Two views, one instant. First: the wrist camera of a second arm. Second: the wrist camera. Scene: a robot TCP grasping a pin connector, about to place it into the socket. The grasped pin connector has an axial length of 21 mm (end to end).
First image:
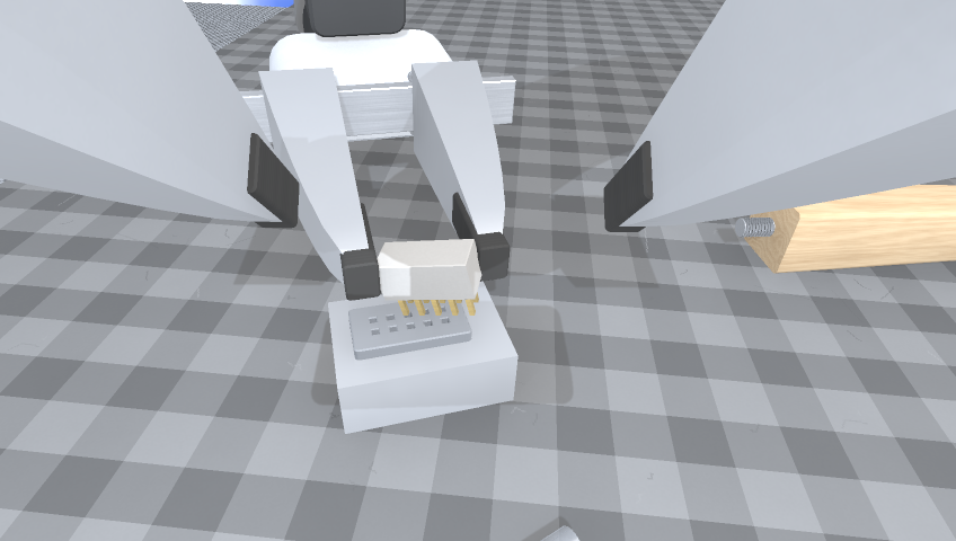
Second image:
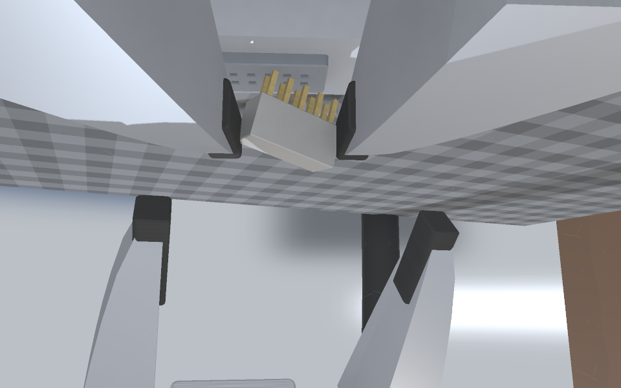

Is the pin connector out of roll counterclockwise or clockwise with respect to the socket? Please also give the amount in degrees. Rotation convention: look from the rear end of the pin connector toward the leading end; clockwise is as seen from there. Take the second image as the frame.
27° clockwise
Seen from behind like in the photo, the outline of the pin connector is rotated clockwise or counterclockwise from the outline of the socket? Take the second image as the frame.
clockwise
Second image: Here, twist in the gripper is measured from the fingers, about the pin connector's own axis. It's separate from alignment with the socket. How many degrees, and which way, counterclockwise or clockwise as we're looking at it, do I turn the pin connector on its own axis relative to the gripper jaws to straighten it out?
27 degrees counterclockwise
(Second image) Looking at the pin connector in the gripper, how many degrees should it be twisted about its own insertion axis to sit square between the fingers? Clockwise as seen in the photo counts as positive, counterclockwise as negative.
-27°
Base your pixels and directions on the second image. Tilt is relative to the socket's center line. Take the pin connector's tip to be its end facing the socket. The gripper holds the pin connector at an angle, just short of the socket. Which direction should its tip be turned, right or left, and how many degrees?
Left, 14 degrees
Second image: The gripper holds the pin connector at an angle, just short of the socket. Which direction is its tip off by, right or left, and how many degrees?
Right, 14 degrees
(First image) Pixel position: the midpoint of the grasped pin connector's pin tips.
(441, 307)
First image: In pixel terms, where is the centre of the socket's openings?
(409, 320)
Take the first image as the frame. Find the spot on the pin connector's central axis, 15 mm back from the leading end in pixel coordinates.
(428, 268)
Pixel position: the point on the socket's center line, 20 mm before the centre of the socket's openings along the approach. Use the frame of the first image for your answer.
(406, 264)
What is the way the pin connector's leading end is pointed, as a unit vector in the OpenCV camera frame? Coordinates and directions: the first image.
[0.20, 0.75, 0.63]
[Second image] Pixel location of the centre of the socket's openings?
(269, 79)
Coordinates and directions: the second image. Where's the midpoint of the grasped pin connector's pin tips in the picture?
(301, 89)
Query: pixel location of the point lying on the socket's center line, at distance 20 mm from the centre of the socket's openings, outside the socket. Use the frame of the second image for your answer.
(267, 144)
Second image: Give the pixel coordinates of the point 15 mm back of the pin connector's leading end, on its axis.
(289, 136)
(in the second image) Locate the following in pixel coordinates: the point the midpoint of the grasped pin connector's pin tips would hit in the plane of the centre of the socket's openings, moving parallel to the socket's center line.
(302, 80)
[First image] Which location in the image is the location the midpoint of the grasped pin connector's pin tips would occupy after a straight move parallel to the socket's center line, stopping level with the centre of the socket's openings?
(441, 314)
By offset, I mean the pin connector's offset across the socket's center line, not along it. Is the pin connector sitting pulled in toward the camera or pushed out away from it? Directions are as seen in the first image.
Pushed out away from the camera, 1.9 mm.
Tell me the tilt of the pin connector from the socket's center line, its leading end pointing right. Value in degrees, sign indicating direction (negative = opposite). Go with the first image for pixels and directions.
14
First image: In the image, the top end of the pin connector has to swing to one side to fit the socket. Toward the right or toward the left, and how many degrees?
Toward the right, 14°
